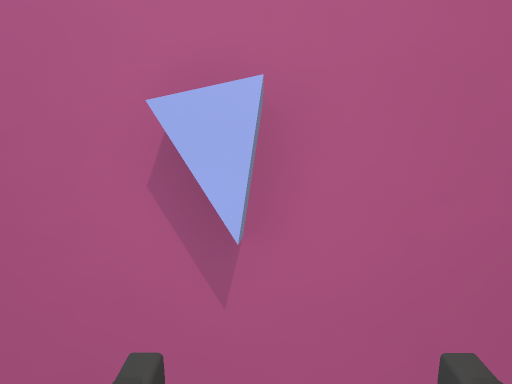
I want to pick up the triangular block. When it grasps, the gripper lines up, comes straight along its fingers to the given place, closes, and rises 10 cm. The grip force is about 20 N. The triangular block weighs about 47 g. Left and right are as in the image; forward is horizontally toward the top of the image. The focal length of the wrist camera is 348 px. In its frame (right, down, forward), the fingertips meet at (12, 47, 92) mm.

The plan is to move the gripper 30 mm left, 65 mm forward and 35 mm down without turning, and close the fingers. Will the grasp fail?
Yes

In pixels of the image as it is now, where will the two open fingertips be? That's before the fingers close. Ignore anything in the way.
(114, 149) and (305, 147)

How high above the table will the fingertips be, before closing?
40 mm
